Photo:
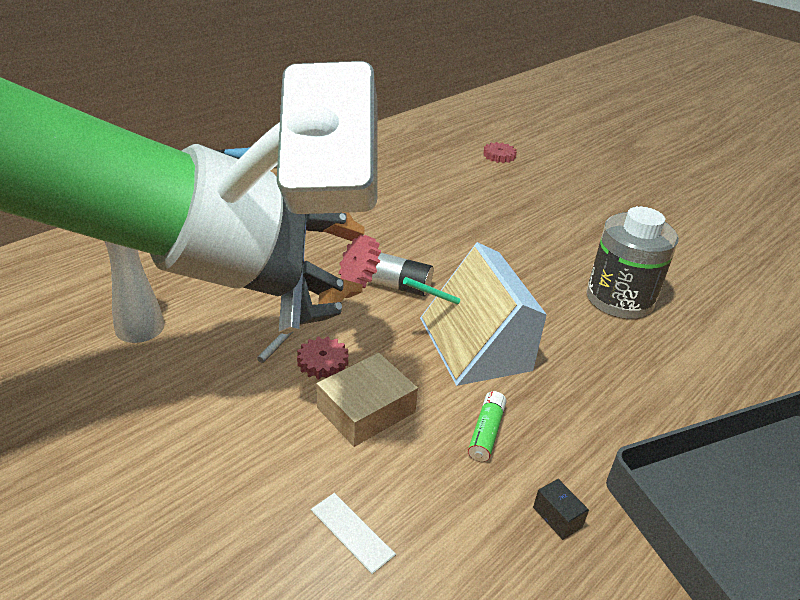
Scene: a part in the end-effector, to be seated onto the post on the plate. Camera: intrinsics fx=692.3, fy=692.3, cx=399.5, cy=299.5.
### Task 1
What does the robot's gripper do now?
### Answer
It's lined up and straight, so guide it straight on.
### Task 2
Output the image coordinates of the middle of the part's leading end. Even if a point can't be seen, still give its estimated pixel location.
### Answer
(364, 264)
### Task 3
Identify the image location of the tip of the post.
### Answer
(405, 280)
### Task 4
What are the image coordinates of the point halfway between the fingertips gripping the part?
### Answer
(356, 262)
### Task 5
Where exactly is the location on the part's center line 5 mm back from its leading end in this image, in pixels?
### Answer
(358, 262)
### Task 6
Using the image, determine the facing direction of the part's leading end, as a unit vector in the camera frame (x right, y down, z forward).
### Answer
[0.78, 0.28, 0.56]
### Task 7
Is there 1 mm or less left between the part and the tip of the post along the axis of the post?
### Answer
No
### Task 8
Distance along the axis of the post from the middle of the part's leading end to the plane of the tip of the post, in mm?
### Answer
35.0 mm
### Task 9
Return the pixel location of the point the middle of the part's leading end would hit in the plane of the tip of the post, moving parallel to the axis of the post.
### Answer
(405, 280)
